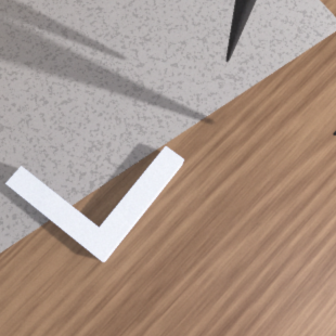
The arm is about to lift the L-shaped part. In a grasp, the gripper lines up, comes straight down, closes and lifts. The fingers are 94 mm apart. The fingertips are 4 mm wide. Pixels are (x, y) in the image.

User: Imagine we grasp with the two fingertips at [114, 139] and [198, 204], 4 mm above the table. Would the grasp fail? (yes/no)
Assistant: no
